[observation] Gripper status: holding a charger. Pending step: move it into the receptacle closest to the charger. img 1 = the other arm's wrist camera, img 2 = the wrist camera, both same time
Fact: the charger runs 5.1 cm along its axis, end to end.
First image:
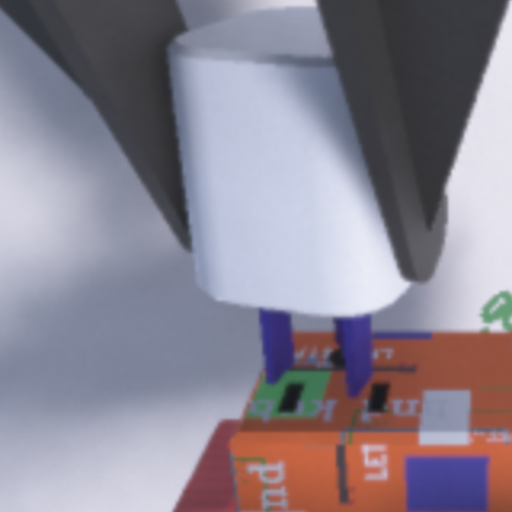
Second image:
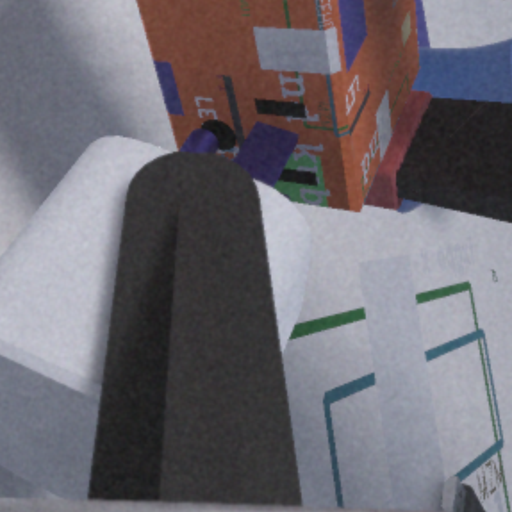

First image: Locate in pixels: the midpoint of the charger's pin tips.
(335,362)
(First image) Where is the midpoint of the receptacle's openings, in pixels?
(340,377)
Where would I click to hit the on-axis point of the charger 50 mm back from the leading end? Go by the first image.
(313,37)
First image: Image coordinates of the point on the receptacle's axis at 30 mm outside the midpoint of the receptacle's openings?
(328,194)
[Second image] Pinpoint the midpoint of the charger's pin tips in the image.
(241,150)
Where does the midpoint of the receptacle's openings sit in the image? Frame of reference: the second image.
(254,139)
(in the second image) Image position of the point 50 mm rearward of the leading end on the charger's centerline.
(70,438)
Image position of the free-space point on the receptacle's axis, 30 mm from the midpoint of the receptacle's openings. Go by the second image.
(166,287)
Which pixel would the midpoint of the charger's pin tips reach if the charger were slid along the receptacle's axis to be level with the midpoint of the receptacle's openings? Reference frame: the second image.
(246,143)
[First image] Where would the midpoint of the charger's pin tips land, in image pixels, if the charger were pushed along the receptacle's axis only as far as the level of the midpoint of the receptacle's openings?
(335,372)
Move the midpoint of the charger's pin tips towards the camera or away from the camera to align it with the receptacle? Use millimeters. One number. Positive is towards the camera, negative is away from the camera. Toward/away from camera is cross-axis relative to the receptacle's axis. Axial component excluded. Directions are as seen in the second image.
2
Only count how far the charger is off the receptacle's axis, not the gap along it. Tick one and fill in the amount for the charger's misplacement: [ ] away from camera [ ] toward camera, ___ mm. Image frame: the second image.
Away from camera, 2 mm
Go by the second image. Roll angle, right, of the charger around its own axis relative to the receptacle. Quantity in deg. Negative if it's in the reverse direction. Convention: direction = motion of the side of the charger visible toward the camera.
14
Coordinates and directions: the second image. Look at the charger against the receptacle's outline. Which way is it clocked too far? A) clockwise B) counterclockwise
A
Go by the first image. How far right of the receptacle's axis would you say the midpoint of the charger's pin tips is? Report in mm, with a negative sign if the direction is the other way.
-1
